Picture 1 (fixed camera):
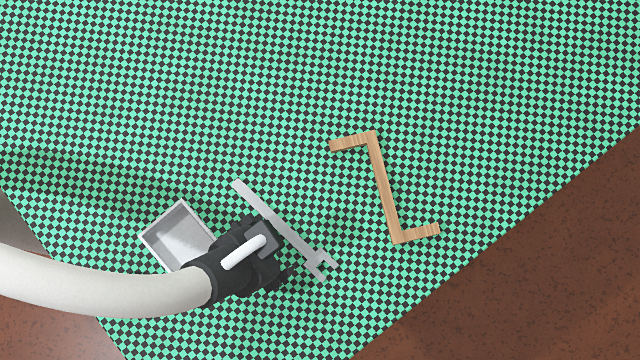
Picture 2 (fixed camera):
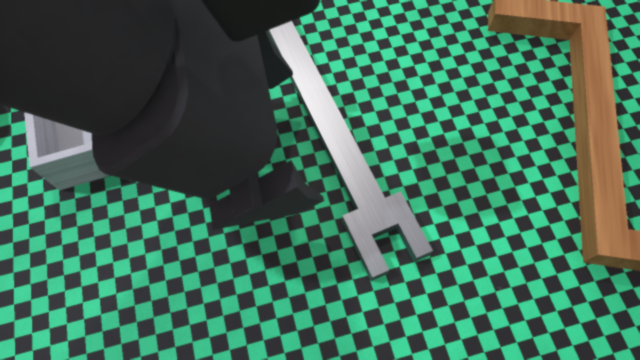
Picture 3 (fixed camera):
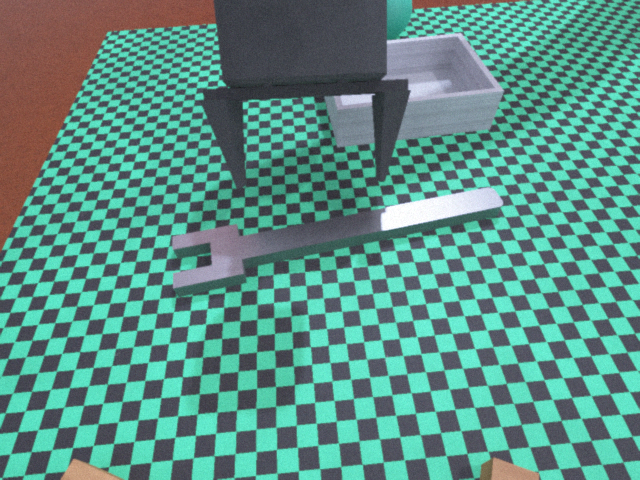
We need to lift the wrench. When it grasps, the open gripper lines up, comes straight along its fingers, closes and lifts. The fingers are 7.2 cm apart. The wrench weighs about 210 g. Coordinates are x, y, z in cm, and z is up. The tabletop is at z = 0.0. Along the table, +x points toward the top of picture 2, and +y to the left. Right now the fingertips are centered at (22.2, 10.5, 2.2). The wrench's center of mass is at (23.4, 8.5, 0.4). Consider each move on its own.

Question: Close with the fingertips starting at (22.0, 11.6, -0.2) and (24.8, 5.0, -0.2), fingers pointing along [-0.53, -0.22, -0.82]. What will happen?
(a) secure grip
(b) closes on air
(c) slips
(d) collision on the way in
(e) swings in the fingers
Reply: d

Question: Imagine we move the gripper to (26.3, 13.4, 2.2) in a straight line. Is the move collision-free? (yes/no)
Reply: yes

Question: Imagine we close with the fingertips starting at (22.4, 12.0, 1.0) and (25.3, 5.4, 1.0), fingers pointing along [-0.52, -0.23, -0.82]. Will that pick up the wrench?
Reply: Yes

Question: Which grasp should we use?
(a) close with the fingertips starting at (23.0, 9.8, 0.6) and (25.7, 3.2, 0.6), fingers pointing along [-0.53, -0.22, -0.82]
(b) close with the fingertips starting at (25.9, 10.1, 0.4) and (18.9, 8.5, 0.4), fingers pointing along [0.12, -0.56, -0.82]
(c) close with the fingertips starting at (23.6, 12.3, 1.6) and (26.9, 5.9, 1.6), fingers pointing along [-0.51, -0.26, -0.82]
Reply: (a)

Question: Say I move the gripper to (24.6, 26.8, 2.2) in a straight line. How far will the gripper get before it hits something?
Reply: About 4.0 cm

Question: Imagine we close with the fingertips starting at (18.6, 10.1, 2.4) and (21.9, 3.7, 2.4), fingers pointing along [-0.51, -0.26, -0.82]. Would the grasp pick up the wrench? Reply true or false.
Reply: false
